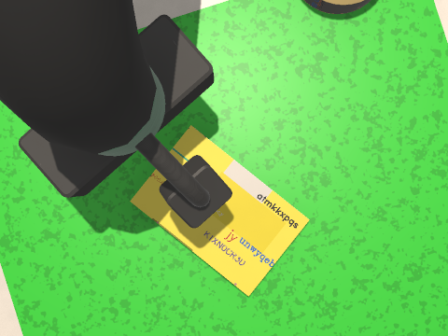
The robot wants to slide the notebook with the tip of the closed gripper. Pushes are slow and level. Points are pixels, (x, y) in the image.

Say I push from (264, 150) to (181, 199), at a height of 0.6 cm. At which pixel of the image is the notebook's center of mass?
(219, 210)

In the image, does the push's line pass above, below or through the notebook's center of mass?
Above it

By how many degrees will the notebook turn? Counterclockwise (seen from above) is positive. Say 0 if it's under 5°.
37
